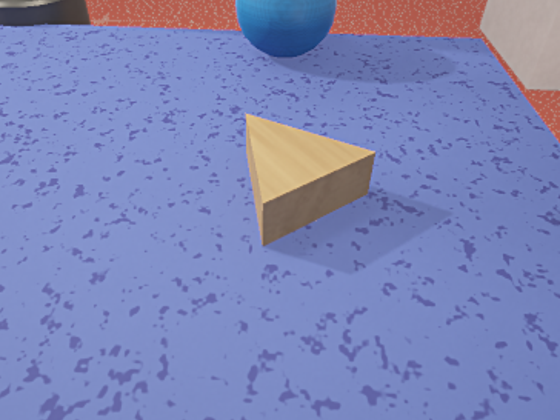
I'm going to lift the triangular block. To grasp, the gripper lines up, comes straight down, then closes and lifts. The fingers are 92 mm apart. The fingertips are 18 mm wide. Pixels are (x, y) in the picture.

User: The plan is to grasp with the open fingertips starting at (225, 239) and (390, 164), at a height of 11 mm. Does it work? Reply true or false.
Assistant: true
